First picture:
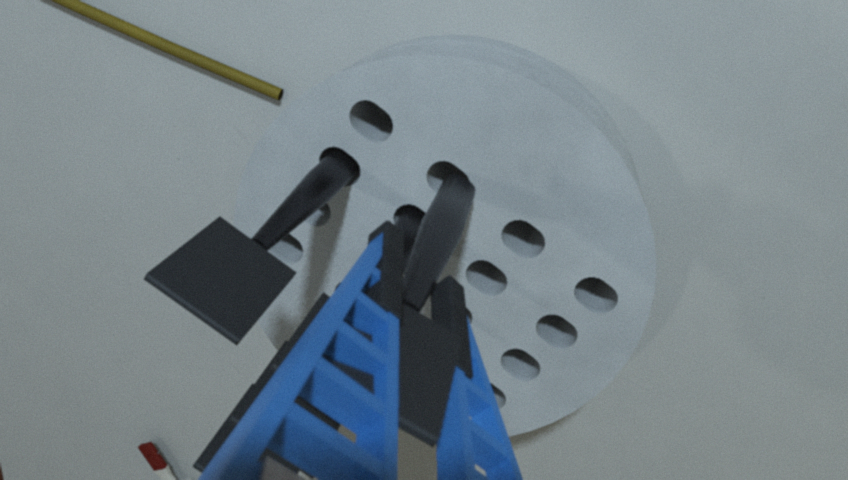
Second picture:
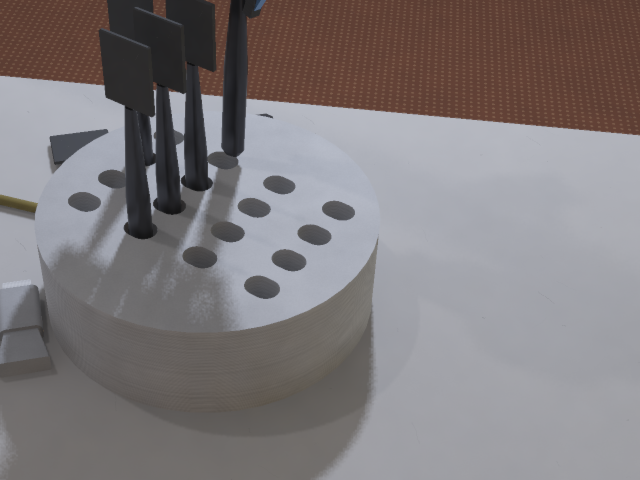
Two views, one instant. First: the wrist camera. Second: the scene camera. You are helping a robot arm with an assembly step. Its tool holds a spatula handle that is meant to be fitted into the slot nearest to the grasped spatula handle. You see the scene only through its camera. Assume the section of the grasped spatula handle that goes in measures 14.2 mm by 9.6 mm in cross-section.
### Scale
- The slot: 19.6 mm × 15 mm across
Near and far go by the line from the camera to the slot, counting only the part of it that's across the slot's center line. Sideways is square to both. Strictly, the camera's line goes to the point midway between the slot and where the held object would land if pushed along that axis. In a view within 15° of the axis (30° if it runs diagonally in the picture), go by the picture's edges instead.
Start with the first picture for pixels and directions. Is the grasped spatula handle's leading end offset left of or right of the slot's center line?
right
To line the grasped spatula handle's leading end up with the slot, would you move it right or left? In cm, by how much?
left, 0.5 cm
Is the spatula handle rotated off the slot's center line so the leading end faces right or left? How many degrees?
0 degrees
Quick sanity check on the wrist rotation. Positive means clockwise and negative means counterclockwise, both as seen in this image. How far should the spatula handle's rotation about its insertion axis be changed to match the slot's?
8°
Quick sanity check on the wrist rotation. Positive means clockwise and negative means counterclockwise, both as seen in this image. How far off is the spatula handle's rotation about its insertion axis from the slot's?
-8°
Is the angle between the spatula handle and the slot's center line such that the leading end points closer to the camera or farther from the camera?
farther
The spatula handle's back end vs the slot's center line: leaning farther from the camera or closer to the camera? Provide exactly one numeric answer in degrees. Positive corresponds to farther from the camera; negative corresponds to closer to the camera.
-6
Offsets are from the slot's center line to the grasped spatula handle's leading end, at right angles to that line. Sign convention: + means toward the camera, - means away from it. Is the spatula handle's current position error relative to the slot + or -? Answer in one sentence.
The error is +.
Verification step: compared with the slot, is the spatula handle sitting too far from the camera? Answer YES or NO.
NO
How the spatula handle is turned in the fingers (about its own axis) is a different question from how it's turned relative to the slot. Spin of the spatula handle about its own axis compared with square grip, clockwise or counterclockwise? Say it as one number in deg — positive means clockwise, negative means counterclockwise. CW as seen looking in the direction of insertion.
-19
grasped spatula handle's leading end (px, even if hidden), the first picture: (460, 185)
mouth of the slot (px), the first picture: (448, 181)
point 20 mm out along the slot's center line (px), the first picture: (439, 198)
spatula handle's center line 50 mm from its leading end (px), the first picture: (443, 224)
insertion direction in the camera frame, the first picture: [0.21, -0.42, 0.88]
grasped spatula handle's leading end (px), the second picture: (232, 153)
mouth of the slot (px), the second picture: (222, 160)
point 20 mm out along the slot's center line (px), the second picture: (222, 132)
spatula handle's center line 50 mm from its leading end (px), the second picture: (235, 78)
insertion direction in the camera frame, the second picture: [-0.04, 0.75, 0.66]
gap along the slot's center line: 0.5 cm
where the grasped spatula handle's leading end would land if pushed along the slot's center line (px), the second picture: (232, 160)
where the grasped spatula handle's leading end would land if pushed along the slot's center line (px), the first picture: (461, 181)
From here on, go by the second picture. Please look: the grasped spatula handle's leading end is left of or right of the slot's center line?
right
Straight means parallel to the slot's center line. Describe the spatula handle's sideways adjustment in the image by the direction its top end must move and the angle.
Left, 3°
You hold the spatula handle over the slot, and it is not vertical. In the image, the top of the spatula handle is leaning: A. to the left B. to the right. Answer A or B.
B
